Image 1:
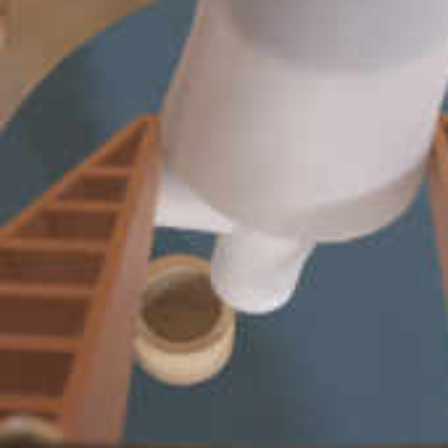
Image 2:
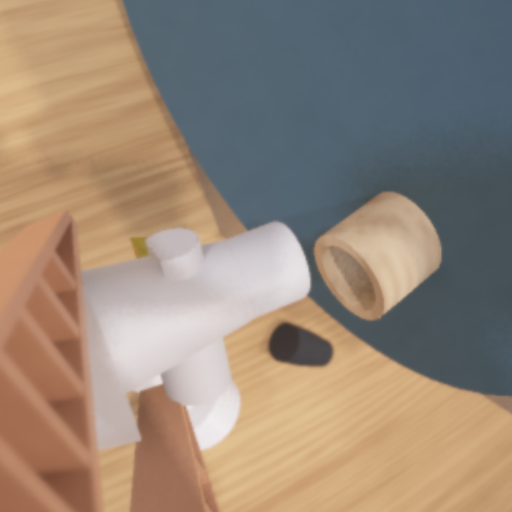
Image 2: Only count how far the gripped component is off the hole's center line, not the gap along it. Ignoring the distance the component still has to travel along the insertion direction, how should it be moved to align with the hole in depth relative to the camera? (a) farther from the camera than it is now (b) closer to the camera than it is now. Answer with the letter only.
a

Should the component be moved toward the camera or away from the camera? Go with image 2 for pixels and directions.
away from the camera

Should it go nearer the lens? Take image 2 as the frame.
No

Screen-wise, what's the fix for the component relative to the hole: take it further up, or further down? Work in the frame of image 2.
Take it further down on the screen.

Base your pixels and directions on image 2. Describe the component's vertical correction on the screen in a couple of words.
Move it down

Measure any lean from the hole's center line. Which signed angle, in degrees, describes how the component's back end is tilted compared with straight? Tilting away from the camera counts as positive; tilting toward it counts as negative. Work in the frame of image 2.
+4°

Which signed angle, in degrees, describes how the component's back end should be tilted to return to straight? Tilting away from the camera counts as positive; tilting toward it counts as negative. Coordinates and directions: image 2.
-4°

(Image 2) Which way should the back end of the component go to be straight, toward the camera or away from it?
Toward the camera, by 4°.

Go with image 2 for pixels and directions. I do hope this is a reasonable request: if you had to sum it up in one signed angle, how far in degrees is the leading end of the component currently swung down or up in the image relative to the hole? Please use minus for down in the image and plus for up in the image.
-14°
